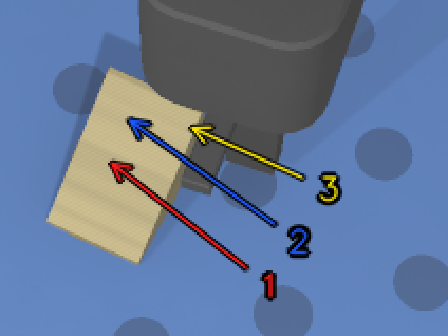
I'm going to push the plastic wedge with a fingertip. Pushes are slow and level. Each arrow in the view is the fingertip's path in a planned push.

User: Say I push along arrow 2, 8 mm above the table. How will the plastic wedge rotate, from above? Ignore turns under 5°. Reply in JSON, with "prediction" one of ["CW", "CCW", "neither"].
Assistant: {"prediction": "CCW"}
